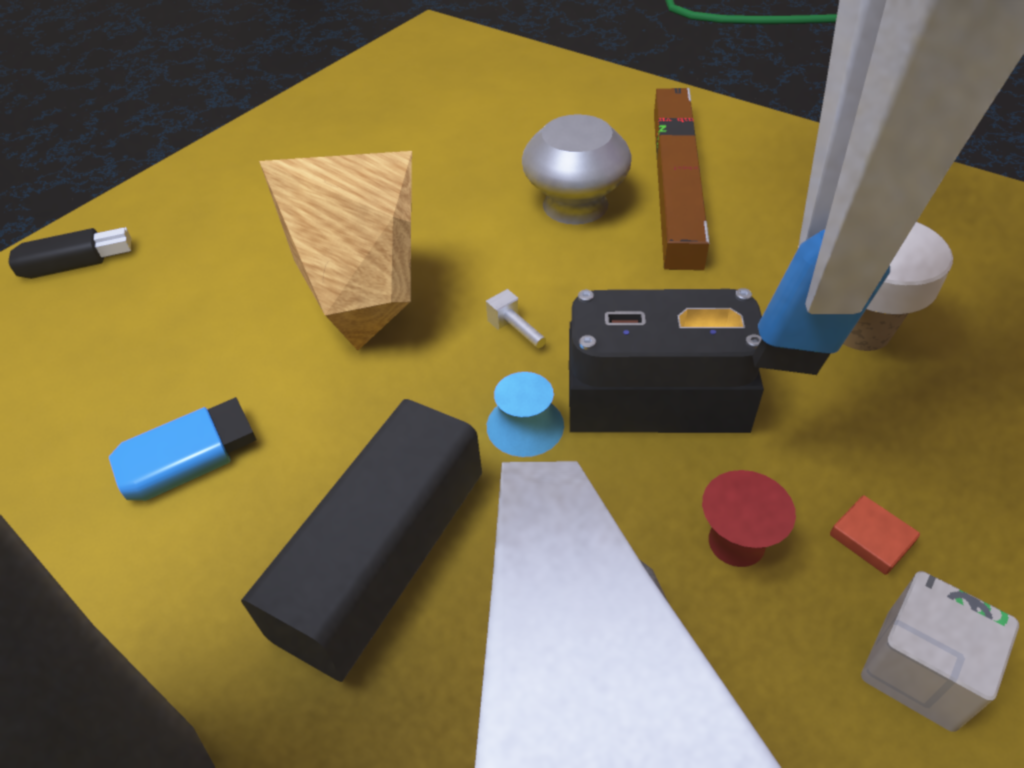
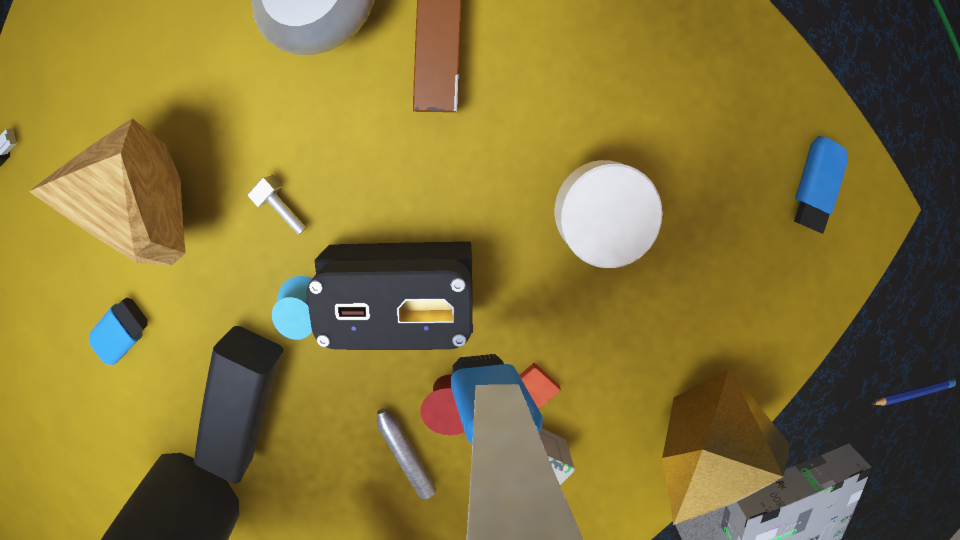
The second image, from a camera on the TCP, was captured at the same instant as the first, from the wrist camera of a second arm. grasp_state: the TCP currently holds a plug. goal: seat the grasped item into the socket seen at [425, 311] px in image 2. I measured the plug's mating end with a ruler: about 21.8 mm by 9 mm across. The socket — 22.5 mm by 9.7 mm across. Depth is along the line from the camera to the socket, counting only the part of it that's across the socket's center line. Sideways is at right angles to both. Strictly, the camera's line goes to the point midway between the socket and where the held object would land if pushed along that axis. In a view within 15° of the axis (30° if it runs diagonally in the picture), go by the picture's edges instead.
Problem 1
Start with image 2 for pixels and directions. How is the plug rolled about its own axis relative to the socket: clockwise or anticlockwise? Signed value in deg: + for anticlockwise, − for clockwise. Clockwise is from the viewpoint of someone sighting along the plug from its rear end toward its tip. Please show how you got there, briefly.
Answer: Across its tip, its midline runs from [452, 366] to [502, 361]
Matched to the socket, that would run from [452, 367] to [502, 361]
So it's rolled about 0°
=> 0
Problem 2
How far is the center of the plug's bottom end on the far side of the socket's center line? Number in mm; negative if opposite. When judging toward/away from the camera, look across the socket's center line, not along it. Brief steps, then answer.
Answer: Image 2: tip at [477, 364], socket at [425, 311]
Image 1: tip at [783, 362], socket at [710, 317]
Let g be the gap along the axis, d the offset away from image 2's camera, and s the offset to the right in image 2
s ≈ 23.0 mm
In image 2 it looks 18.5 mm out along the axis: 0.4 g + 0.91 d - 0.13 s = 18.5
In image 1 it looks -10.7 mm out along the axis: 0.74 g - 0.66 d + 0.13 s = -10.7
Solving: g = 1.8 mm, d = 22.8 mm
=> +22.8
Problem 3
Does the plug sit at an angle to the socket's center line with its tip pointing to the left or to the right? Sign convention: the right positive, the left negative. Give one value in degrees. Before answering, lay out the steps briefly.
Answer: Tip at [477, 364]
10 mm back along its center line: [482, 376]
If it were straight, that would be at [478, 376]
The difference has a component of 4.4 px to the right
At about 2.43 px/mm, that's 4.4 / 2.43 = 1.8 mm
Its rear end leans asin(1.8 / 10) = 10° that way, so its tip points to the left
=> -10
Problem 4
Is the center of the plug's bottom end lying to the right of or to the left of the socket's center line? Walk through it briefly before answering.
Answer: Tip at [477, 364], socket at [425, 311]
Gap along the axis ≈ 2.1 mm
Pushed straight in, it lands at [477, 362]
Its miss has a component of 54.4 px to the right
Scale that way ≈ 2.36 px/mm
Offset = 54.4 / 2.36 = 23.1 mm
=> Right
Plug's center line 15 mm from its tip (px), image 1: [801, 331]
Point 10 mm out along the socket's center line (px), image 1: [714, 297]
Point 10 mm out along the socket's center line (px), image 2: [423, 321]
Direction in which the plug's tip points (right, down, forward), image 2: [-0.21, -0.32, 0.92]
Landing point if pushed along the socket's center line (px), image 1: [781, 366]
